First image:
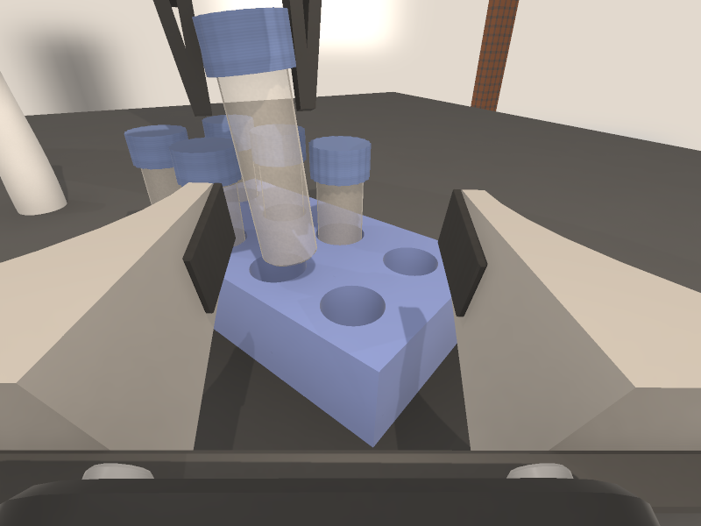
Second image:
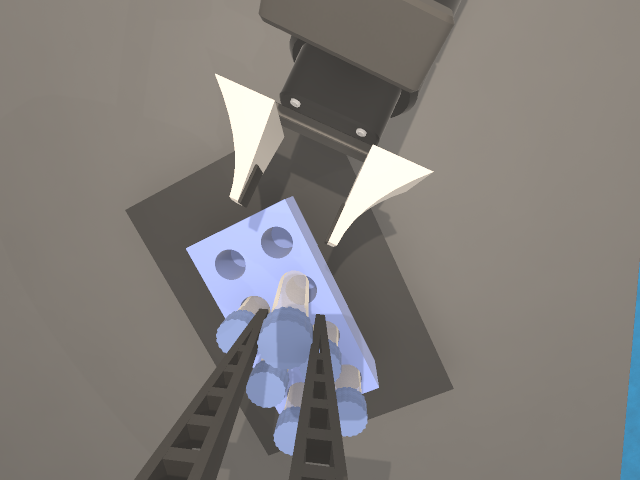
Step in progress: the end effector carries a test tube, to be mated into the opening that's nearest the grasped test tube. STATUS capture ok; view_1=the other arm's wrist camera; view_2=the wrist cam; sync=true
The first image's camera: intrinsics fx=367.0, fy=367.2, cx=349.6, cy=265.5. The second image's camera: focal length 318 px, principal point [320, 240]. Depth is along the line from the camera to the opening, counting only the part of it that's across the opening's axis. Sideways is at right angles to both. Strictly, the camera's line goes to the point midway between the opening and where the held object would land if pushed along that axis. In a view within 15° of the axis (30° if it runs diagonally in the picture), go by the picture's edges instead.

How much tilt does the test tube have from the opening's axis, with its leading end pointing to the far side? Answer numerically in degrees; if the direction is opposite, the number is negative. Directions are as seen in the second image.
-0.3
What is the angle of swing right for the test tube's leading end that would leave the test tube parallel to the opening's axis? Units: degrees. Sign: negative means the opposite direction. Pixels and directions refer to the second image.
+6.2
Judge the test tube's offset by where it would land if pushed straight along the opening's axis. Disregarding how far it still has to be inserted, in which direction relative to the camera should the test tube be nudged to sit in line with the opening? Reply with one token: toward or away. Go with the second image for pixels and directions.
away
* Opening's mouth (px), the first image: [278, 266]
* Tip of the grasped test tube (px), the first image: [290, 253]
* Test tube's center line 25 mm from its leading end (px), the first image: [276, 184]
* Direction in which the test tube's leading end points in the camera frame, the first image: [0.10, 0.85, 0.52]
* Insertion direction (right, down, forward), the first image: [-0.01, 0.85, 0.53]
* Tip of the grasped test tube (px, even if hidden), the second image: [294, 284]
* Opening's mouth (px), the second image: [301, 289]
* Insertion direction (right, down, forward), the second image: [0.08, -0.20, 0.98]
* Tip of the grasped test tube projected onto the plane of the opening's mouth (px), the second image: [296, 279]
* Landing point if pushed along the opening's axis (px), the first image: [292, 274]
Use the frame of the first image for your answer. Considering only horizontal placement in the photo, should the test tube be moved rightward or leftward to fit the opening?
It should be moved leftward.
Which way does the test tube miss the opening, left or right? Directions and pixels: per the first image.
right
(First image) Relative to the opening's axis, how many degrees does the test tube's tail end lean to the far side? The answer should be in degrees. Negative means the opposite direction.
+1.3
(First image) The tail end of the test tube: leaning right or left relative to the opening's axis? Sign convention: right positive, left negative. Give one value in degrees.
-6.1
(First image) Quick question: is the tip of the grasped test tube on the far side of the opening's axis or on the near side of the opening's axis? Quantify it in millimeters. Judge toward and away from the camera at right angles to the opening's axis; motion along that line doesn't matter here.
6.1 mm to the near side
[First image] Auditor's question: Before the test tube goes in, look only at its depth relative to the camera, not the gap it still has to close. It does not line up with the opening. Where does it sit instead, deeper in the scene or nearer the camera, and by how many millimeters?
Nearer the camera, 6.1 mm
